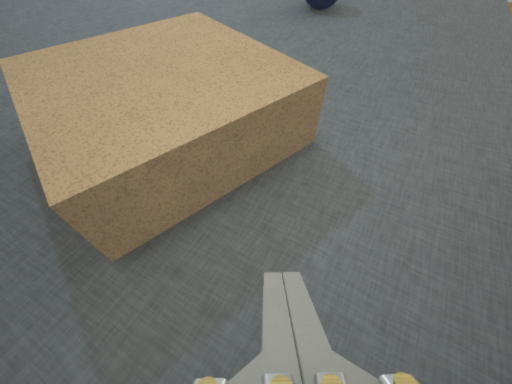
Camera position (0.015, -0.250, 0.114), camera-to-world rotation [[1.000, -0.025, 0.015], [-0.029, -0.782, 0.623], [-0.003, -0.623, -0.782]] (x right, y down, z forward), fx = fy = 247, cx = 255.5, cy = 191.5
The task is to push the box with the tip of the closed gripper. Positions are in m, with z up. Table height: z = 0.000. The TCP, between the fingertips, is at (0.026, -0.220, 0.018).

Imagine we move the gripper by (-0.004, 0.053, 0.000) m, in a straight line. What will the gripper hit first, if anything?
Nothing

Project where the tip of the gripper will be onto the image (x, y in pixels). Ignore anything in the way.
(264, 180)
